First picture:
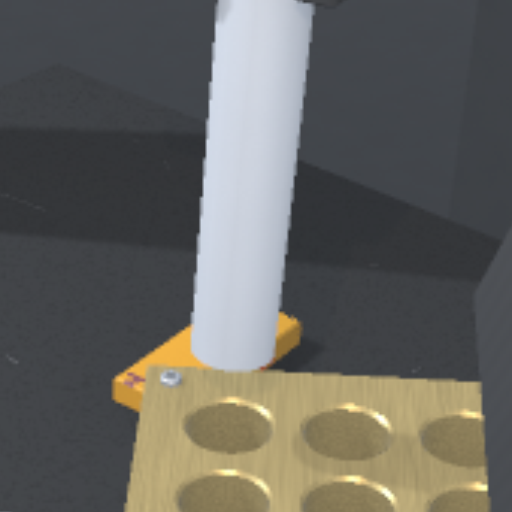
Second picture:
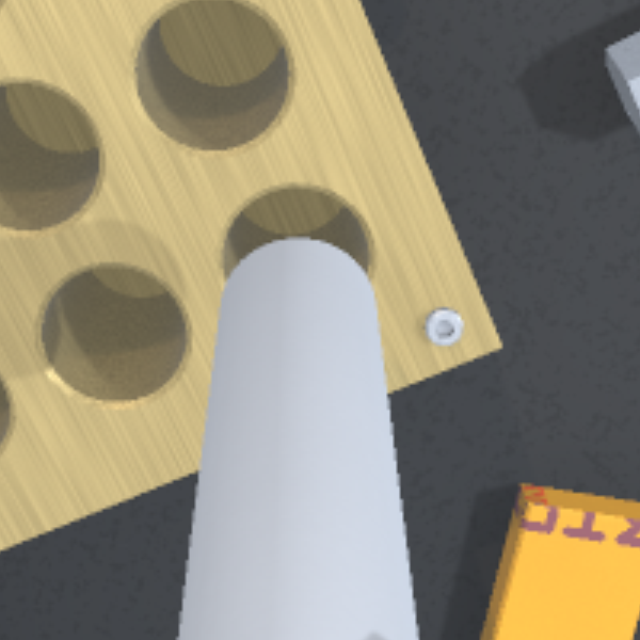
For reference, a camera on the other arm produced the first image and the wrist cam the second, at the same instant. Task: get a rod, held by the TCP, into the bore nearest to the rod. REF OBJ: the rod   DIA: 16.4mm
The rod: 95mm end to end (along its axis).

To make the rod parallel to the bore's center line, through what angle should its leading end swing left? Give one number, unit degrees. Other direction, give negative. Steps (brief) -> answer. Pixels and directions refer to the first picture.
Leading end at [232, 349]
50 mm back along its center line: [255, 108]
If it were straight, that would be at [243, 113]
The difference has a component of 12.2 px right
At about 5.69 px/mm, that's 12.2 / 5.69 = 2.1 mm
Its back end leans asin(2.1 / 50) = 2° that way, so its leading end points left
Answer: -2

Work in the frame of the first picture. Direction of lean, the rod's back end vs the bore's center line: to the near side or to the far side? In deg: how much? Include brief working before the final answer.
Leading end at [232, 349]
50 mm back along its center line: [255, 108]
If it were straight, that would be at [243, 113]
The difference has a component of 5.8 px to the far side
At about 2.47 px/mm, that's 5.8 / 2.47 = 2.3 mm
Its back end leans asin(2.3 / 50) = 3° that way, so its leading end points to the near side
Answer: 3 degrees to the far side
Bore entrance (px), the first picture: [229, 425]
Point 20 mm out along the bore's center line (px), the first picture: [233, 343]
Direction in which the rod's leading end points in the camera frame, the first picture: [-0.04, 0.83, 0.55]
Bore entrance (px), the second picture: [295, 261]
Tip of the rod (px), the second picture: [298, 311]
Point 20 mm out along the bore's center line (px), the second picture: [299, 318]
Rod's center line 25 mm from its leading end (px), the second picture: [298, 420]
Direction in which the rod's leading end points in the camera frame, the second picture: [0.00, -0.39, 0.92]
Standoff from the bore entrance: 18.9 mm
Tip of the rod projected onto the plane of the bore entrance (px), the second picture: [295, 257]
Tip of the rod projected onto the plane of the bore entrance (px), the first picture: [228, 426]

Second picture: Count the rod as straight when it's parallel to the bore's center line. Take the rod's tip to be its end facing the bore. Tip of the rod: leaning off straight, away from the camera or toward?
Toward

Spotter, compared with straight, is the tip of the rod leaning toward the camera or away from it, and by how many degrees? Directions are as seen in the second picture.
Toward the camera, 3°
